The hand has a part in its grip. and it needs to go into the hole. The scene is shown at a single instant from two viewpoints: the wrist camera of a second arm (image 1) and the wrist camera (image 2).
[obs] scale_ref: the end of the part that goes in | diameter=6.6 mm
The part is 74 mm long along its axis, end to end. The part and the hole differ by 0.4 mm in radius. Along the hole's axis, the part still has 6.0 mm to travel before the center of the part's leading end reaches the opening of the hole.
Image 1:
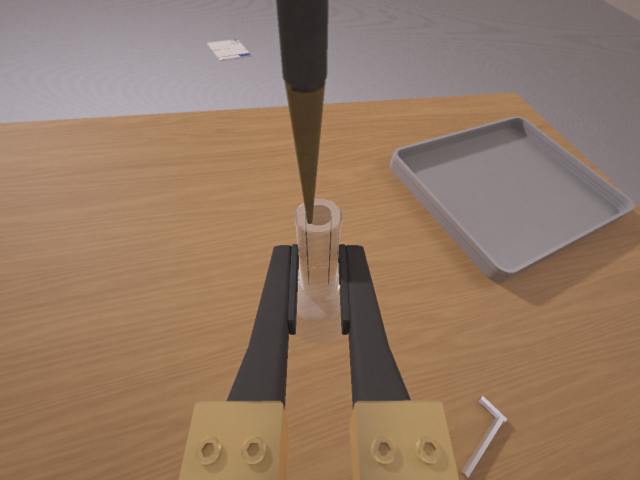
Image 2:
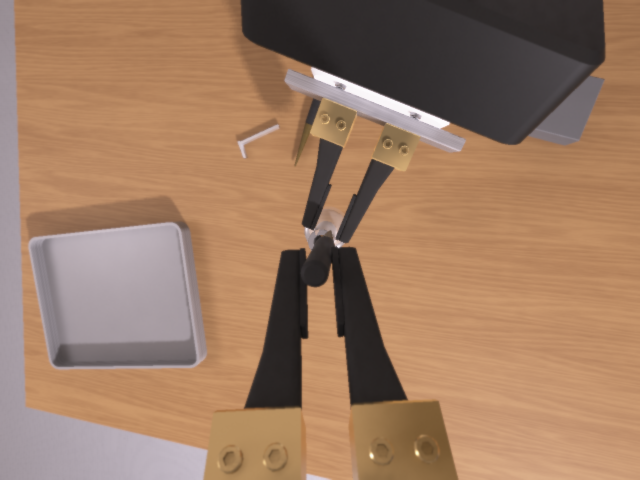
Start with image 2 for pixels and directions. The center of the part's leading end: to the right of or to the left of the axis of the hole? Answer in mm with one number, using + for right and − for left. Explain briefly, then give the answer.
Tip at [330, 231], hole at [321, 242]
Gap along the axis ≈ 6.0 mm
Pushed straight in, it lands at [330, 229]
Its miss has a component of 9.9 px right
Scale that way ≈ 2.08 px/mm
Offset = 9.9 / 2.08 = 4.8 mm
=> +4.8
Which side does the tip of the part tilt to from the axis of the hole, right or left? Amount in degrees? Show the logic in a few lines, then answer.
Tip at [330, 231]
50 mm back along its center line: [321, 254]
If it were straight, that would be at [321, 254]
The difference has a component of 0.0 px right
At about 3.15 px/mm, that's 0.0 / 3.15 = 0.0 mm
Its tail end leans asin(0.0 / 50) = 0° that way
=> 0°
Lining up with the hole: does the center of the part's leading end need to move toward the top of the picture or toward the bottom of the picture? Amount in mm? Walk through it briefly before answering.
Tip at [330, 231], hole at [321, 242]
Gap along the axis ≈ 6.0 mm
Pushed straight in, it lands at [330, 229]
Its miss has a component of 12.8 px toward the top of the picture
Scale that way ≈ 2.06 px/mm
Offset = 12.8 / 2.06 = 6.2 mm
=> 6.2 mm down
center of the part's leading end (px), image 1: [309, 222]
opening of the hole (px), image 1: [318, 214]
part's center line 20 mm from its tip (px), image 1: [307, 155]
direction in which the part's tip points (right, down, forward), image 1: [0.00, 0.60, 0.80]
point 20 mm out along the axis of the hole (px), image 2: [317, 250]
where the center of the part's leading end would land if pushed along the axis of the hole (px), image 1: [310, 237]
